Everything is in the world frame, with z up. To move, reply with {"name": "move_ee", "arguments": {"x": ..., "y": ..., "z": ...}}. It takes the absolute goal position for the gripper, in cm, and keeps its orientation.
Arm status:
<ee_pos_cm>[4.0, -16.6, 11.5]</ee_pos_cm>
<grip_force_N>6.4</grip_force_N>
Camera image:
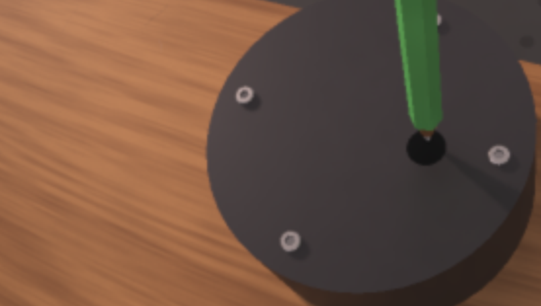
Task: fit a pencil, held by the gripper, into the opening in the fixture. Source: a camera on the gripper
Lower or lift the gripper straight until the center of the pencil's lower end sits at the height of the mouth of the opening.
{"name": "move_ee", "arguments": {"x": 4.0, "y": -16.6, "z": 11.4}}

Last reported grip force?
6.4 N
